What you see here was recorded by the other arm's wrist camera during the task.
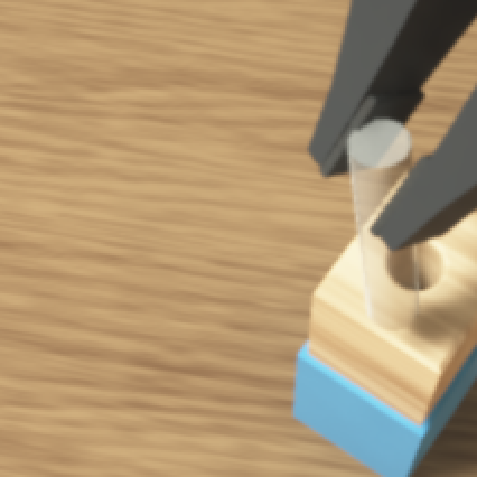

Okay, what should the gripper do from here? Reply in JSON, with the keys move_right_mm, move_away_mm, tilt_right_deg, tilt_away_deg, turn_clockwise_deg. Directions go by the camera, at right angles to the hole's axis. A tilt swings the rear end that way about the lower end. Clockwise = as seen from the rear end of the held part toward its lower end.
{"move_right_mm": 1.8, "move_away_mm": 14.0, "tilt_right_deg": 10, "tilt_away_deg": -7, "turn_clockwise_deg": 0}
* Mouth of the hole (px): (416, 263)
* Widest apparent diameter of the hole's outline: 58 px
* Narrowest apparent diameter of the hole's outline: 51 px
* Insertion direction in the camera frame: [0.02, 0.43, 0.90]
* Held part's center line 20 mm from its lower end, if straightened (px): (406, 257)
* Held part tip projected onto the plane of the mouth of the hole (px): (387, 332)
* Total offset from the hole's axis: 0.014 m
